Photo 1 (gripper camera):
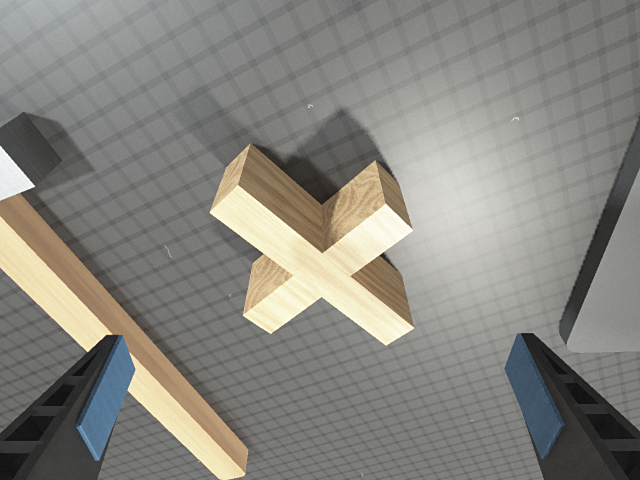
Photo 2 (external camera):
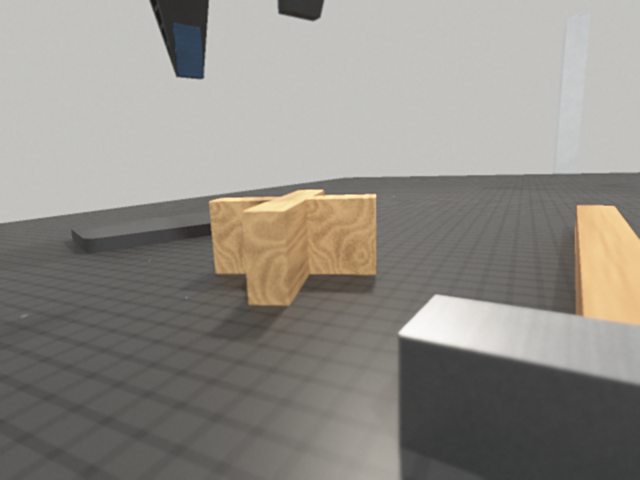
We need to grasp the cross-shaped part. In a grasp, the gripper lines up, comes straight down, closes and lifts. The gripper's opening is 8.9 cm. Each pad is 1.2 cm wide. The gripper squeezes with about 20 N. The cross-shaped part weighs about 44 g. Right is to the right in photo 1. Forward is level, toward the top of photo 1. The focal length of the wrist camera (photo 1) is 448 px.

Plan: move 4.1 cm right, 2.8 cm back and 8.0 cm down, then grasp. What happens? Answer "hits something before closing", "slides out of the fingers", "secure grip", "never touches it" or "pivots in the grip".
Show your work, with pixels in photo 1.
Open fingertips: (311, 245) and (525, 244)
Their height above the table: 0.9 cm
Way in: a finger hits the cross-shaped part at (310, 287).
Answer: hits something before closing
